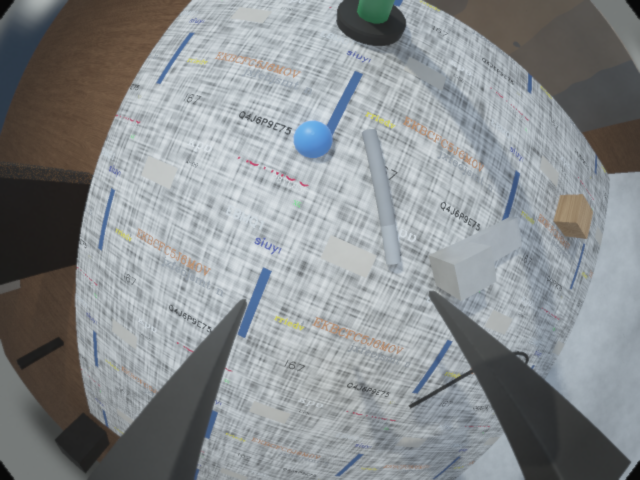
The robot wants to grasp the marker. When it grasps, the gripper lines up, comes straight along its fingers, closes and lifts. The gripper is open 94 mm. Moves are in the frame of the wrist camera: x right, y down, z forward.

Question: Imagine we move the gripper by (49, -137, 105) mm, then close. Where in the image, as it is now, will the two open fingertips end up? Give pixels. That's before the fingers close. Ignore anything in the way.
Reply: (331, 131) and (421, 135)

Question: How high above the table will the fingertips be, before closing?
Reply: 19 mm

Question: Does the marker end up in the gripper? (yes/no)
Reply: no
